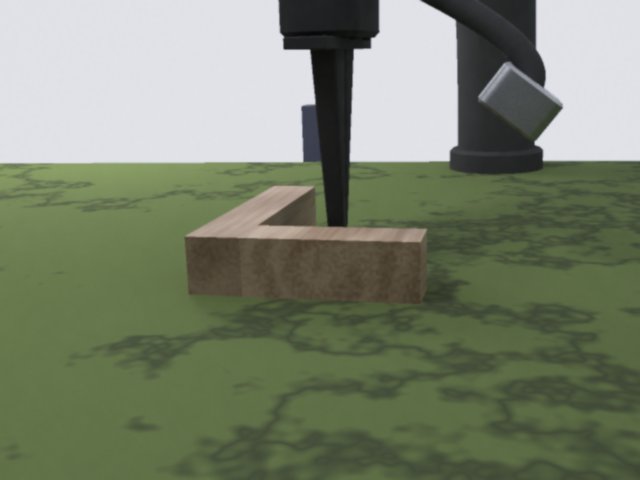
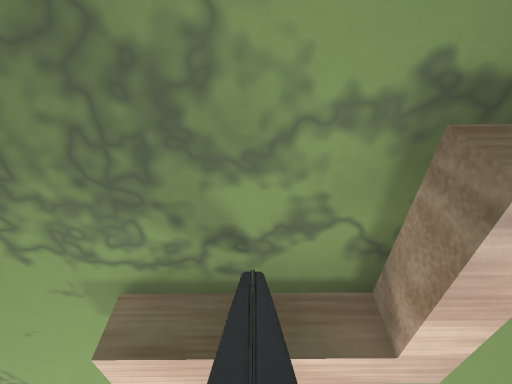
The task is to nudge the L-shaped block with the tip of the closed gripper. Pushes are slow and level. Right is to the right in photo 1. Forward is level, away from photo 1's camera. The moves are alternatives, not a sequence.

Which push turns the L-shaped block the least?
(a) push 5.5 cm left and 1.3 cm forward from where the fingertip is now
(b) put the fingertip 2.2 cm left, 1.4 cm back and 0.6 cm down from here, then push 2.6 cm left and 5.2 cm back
(b)

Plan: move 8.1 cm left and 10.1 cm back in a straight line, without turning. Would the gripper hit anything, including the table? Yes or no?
Yes

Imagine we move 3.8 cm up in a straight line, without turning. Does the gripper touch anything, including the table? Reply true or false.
false

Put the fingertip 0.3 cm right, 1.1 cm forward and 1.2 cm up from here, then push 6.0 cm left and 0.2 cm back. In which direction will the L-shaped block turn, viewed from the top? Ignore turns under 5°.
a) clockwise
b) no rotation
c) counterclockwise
c

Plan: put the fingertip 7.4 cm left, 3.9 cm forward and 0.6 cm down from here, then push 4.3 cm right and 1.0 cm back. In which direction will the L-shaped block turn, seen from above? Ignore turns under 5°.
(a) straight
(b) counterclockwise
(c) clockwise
c

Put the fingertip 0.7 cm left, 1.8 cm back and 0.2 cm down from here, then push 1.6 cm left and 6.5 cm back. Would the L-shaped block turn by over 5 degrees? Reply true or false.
true

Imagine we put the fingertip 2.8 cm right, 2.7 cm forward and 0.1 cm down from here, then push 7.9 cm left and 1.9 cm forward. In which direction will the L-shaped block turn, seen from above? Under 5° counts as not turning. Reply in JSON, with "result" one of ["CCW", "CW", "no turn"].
{"result": "CCW"}

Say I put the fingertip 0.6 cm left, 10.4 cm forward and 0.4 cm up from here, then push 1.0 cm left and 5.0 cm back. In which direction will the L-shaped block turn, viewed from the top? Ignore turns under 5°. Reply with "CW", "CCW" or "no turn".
no turn

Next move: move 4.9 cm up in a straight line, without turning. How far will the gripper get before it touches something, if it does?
All the way

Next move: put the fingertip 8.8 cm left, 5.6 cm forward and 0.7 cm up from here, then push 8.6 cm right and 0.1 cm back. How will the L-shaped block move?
It slides, and turns clockwise by about 25° (seen from above).

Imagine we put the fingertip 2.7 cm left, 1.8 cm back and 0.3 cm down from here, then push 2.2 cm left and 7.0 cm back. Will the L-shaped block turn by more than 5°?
No.

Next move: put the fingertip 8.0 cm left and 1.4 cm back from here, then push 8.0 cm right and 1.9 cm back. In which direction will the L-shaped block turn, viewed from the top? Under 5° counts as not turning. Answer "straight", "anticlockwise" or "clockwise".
straight

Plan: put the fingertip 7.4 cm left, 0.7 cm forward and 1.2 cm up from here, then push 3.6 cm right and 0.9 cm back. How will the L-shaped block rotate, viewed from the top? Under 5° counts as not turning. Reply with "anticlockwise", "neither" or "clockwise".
clockwise

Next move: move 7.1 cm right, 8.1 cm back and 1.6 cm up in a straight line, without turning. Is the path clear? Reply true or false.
true

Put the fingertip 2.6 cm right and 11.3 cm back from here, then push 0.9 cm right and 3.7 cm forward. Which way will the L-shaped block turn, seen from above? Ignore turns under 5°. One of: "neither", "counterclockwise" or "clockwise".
counterclockwise

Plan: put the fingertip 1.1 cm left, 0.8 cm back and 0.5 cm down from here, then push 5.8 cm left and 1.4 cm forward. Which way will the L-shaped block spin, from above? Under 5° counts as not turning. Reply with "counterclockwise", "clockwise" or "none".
counterclockwise
